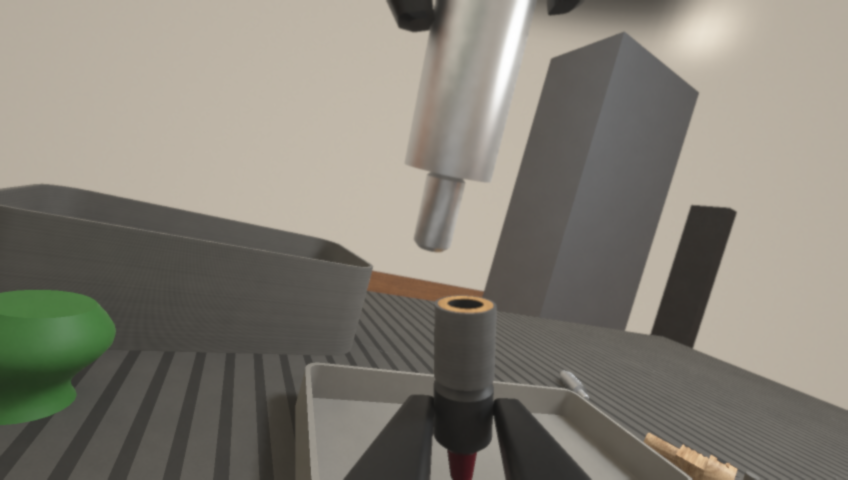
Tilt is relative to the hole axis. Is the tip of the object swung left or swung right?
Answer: It's swung left.
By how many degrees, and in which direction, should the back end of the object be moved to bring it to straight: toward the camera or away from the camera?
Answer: 7.2°, away from the camera
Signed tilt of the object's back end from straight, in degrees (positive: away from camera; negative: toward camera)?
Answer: -7.2°
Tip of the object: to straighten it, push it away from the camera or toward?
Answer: Toward
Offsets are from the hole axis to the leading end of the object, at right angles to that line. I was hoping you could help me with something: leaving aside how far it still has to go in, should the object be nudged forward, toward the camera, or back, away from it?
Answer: back
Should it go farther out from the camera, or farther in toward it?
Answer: Farther out from the camera, 4.8 mm.
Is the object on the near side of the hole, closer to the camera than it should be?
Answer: Yes
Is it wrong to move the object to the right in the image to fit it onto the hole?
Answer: No
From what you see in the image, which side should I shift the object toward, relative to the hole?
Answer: The right
